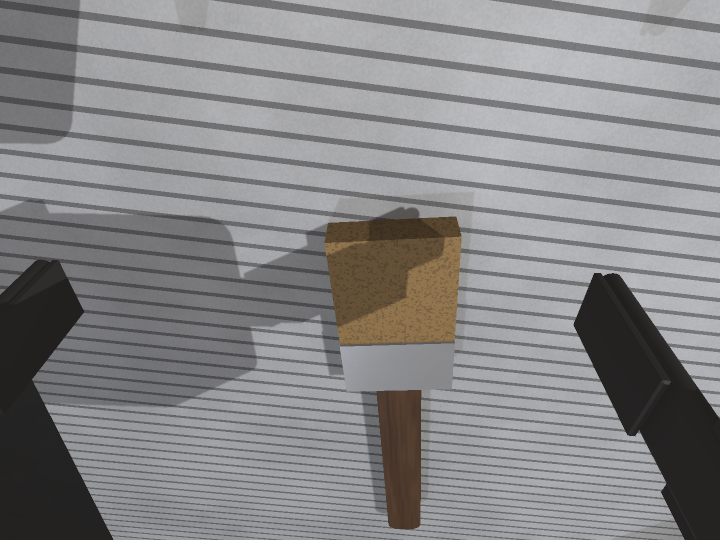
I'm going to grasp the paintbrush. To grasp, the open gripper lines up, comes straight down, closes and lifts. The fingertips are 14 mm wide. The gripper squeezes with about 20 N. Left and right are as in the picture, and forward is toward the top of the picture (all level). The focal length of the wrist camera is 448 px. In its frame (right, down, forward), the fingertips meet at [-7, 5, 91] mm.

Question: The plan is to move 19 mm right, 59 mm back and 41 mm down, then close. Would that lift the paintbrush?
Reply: No

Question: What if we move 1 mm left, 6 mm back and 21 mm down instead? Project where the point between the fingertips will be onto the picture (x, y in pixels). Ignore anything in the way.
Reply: [329, 256]
